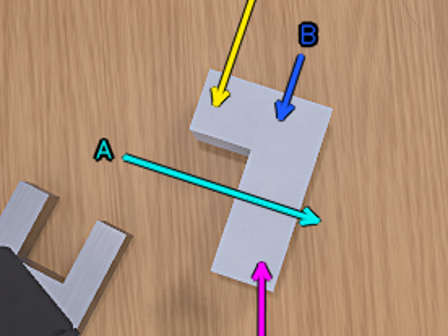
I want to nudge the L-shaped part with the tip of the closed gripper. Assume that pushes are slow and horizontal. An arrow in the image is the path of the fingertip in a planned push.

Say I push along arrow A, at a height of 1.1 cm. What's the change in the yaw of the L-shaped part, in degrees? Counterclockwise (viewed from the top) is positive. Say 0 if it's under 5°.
50
